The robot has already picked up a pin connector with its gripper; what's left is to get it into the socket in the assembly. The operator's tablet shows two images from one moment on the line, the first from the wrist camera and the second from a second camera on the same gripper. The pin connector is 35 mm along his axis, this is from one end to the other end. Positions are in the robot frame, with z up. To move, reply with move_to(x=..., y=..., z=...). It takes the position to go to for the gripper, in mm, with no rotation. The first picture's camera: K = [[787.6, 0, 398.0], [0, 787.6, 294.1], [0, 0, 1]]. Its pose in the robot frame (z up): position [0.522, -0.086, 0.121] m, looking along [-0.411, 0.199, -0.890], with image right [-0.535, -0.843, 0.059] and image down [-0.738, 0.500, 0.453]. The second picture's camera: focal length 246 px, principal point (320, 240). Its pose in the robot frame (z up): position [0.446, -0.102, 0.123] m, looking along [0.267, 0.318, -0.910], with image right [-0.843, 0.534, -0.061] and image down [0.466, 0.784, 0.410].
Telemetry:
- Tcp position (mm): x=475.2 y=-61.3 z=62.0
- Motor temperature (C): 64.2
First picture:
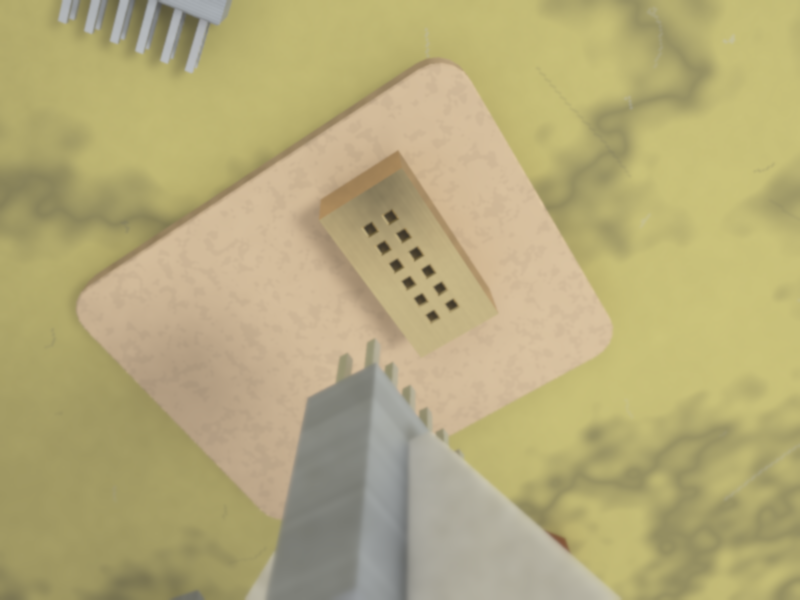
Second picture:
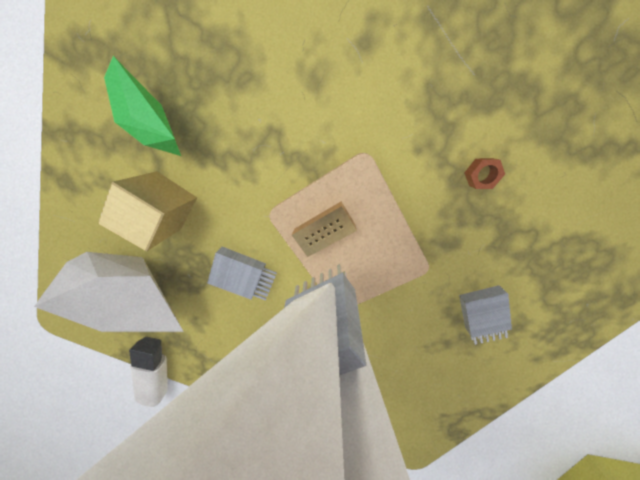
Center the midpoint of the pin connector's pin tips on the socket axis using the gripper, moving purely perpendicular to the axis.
move_to(x=473.8, y=-64.5, z=62.0)
